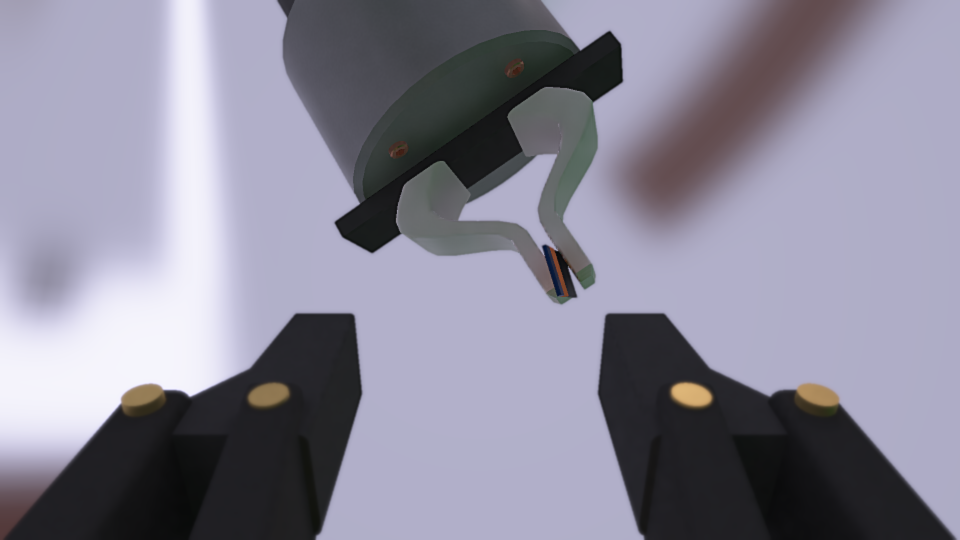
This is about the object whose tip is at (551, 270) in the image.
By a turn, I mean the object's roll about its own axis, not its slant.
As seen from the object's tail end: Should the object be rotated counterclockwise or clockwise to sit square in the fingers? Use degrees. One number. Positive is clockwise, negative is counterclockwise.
16
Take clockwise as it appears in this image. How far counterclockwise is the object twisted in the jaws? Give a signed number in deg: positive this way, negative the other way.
-16
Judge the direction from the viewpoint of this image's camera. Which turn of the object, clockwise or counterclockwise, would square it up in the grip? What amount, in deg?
counterclockwise, 16 degrees
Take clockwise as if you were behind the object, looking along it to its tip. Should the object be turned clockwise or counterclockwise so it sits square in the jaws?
clockwise
